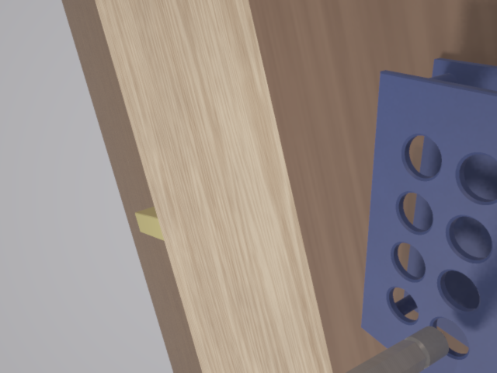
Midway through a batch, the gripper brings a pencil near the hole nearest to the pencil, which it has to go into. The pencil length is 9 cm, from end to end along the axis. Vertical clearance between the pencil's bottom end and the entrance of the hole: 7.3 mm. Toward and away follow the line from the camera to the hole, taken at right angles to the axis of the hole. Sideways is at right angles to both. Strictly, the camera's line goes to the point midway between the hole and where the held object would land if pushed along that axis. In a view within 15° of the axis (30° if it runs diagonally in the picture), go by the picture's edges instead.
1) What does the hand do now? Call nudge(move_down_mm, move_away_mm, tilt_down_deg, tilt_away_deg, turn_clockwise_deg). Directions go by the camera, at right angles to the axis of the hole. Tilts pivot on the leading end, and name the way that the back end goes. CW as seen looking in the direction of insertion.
nudge(1.1, 4.9, 2, 3, 0)

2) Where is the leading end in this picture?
(437, 339)

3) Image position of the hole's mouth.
(448, 338)

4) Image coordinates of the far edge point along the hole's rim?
(437, 345)

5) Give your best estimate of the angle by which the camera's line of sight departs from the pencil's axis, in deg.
48 degrees

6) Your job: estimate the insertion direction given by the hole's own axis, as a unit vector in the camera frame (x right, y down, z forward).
[0.84, -0.29, 0.46]

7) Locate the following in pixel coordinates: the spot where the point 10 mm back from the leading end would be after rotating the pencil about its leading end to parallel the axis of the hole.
(410, 358)

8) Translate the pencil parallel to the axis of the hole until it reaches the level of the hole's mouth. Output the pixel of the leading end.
(455, 327)
